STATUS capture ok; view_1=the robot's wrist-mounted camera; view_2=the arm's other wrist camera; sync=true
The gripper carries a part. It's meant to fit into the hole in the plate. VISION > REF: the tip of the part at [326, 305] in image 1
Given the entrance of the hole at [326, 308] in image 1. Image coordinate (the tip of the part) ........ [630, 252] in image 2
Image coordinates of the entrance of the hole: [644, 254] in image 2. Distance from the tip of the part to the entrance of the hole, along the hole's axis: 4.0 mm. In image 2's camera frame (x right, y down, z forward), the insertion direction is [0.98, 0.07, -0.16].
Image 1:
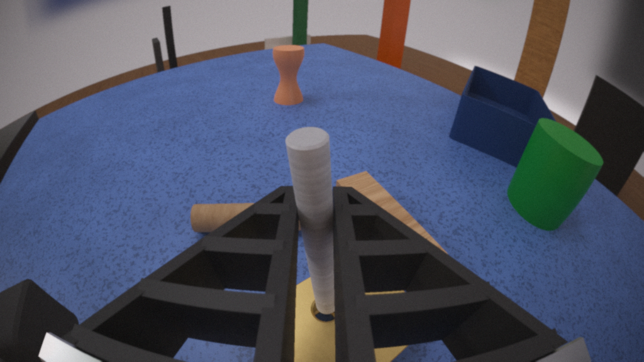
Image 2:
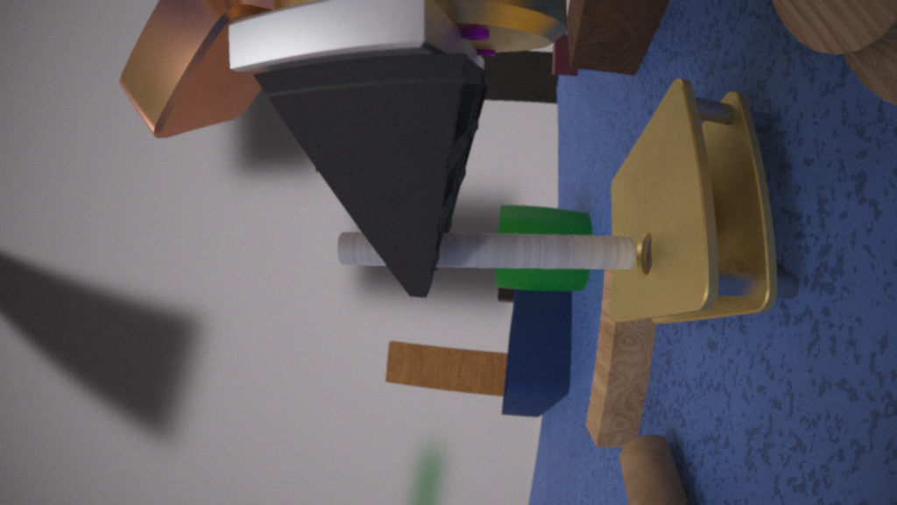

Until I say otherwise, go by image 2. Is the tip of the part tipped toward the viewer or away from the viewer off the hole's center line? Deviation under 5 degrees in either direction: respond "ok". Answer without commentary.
away
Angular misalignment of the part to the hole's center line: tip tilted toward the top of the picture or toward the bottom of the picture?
up
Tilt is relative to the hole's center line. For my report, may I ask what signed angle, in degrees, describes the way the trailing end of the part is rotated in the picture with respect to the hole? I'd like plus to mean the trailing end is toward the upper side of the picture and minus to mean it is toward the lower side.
-3°
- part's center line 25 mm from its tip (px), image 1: [323, 273]
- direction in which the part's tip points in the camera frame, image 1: [0.06, 0.77, 0.64]
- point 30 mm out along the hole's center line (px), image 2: [532, 245]
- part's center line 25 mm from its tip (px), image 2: [537, 251]
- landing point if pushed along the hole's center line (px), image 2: [644, 253]
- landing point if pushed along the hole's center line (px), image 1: [326, 308]
